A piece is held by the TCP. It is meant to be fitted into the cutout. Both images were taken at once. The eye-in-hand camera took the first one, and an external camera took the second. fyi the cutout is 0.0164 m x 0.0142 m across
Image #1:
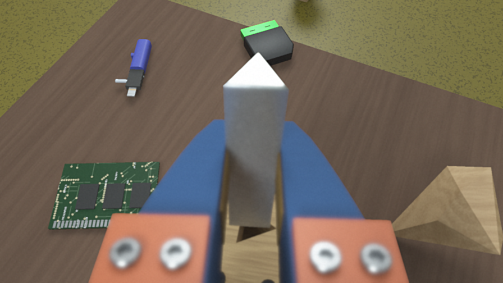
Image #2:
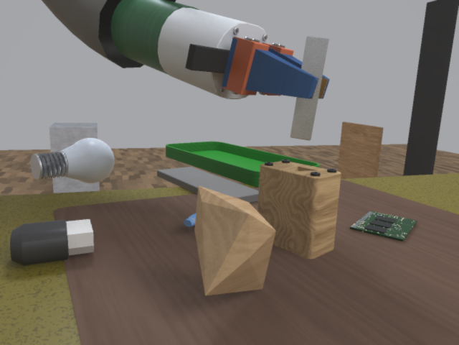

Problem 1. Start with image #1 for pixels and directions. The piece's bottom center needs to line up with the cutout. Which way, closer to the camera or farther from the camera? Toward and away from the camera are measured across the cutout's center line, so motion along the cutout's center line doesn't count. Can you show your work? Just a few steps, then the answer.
Image #1: bottom at (250, 216), cutout at (252, 224)
Image #2: bottom at (300, 138), cutout at (303, 169)
Let g be the gap along the axis, d the offset away from image #1's camera, and s the offset to the right in image #1
s ≈ -0.8 mm
In image #1 it looks 2.5 mm out along the axis: 0.35 g + 0.94 d + 0.01 s = 2.5
In image #2 it looks 20.0 mm out along the axis: 0.98 g - 0.09 d - 0.17 s = 20.0
Solving: g = 19.8 mm, d = -4.7 mm
Answer: Farther
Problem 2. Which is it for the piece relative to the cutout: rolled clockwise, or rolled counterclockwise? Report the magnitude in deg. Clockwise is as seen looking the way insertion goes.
23° clockwise
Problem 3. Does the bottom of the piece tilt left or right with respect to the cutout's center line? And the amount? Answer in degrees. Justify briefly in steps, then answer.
Bottom at (250, 216)
50 mm back along its center line: (255, 114)
If it were straight, that would be at (251, 133)
The difference has a component of 2.9 px right
At about 4.37 px/mm, that's 2.9 / 4.37 = 0.7 mm
Its rear end leans asin(0.7 / 50) = 1° that way, so its bottom points left
Answer: 1° left
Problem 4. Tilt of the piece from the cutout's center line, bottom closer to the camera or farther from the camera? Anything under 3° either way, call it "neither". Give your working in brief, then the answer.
Bottom at (250, 216)
50 mm back along its center line: (255, 114)
If it were straight, that would be at (251, 133)
The difference has a component of 20.1 px farther from the camera
At about 3.58 px/mm, that's 20.1 / 3.58 = 5.6 mm
Its rear end leans asin(5.6 / 50) = 6° that way, so its bottom points closer to the camera
Answer: Closer
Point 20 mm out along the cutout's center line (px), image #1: (252, 203)
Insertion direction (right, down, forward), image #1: [-0.01, 0.54, 0.84]
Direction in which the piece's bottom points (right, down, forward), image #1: [-0.03, 0.63, 0.78]
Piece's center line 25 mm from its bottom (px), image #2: (306, 99)
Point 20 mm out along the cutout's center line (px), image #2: (306, 138)
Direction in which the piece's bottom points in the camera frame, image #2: [-0.11, 0.95, 0.29]
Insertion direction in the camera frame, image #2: [-0.03, 0.98, 0.21]
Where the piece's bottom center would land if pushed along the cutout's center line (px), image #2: (298, 168)
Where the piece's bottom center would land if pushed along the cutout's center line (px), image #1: (249, 236)
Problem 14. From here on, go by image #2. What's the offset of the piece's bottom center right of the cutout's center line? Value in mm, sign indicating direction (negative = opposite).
-3.8
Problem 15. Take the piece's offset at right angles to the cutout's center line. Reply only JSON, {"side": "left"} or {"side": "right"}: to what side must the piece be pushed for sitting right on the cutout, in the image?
{"side": "right"}
